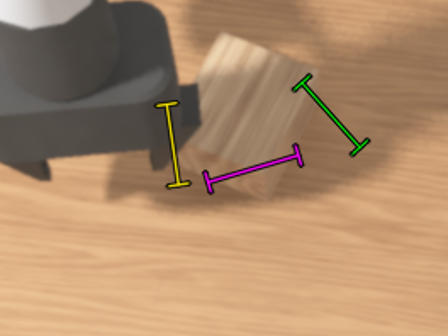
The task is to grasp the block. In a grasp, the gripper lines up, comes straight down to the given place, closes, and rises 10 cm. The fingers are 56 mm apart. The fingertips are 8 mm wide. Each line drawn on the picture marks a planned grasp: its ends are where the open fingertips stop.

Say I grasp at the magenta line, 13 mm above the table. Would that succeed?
No
